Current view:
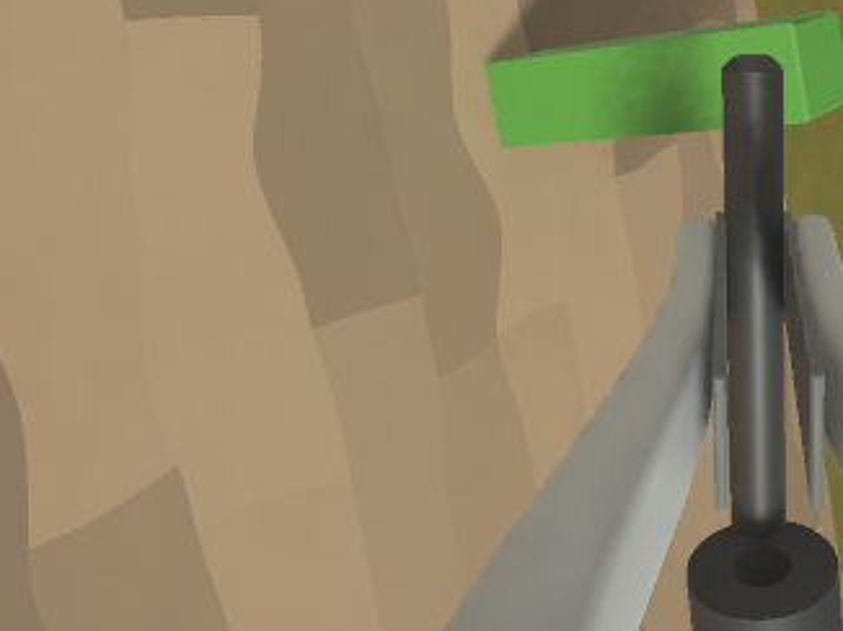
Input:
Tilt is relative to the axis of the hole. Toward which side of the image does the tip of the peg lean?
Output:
Left
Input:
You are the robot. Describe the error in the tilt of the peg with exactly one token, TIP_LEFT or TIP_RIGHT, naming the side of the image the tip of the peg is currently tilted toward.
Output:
TIP_LEFT
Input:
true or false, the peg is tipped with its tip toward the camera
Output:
true
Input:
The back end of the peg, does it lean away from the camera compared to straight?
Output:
Yes
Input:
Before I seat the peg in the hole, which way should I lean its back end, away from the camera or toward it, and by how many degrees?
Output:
Toward the camera, by 2 degrees.
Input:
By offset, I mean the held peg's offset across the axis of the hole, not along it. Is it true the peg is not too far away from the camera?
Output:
No
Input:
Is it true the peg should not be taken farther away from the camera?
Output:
Yes
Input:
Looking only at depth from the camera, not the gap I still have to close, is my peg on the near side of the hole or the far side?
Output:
It's on the far side.
